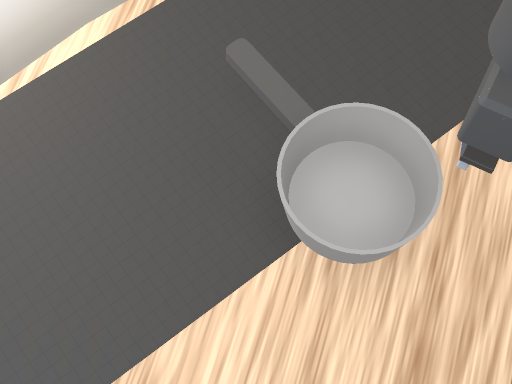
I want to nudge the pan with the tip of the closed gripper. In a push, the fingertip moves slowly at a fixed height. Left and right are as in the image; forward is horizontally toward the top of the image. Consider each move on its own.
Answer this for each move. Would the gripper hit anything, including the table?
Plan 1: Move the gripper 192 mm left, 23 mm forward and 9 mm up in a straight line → Yes
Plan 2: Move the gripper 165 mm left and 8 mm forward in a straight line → Yes
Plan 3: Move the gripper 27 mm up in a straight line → No
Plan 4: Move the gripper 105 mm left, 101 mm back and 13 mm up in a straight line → Yes
